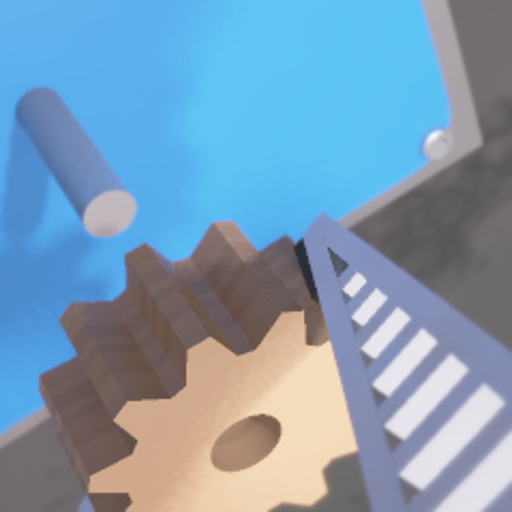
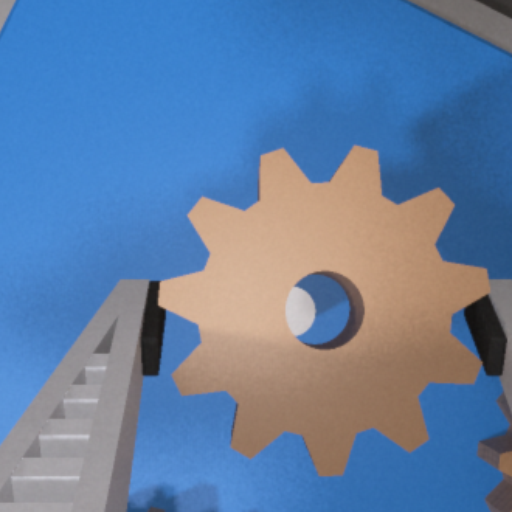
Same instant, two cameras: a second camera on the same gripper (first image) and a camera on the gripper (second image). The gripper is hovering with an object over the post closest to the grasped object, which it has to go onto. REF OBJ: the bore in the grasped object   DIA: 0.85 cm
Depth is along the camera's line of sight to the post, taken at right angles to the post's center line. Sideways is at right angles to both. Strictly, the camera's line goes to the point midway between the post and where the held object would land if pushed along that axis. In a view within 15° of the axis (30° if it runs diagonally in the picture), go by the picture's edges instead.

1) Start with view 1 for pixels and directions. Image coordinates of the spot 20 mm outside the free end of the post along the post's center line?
(171, 306)
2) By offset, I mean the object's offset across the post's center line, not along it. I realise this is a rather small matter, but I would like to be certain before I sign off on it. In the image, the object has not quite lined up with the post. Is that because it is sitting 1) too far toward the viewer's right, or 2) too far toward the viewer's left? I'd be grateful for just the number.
2
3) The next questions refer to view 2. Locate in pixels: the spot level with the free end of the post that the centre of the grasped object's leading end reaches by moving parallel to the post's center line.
(302, 308)
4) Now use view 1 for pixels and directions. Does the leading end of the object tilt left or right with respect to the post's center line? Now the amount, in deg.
0°
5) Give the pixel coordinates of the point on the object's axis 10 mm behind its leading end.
(223, 407)
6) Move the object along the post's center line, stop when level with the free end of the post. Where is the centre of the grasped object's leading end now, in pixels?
(104, 225)
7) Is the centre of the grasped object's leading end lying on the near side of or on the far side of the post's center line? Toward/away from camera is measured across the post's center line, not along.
Far side
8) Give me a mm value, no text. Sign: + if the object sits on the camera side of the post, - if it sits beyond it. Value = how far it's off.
-1
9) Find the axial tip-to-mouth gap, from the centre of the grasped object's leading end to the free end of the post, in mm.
26 mm
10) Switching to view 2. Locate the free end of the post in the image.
(290, 311)
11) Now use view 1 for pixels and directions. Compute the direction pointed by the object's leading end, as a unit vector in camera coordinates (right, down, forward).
[-0.38, -0.67, 0.64]
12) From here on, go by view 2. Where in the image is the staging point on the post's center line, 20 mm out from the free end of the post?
(297, 313)
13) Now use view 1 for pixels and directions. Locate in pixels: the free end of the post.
(109, 214)
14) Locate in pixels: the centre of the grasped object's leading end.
(185, 349)
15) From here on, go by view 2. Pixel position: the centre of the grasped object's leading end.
(314, 309)
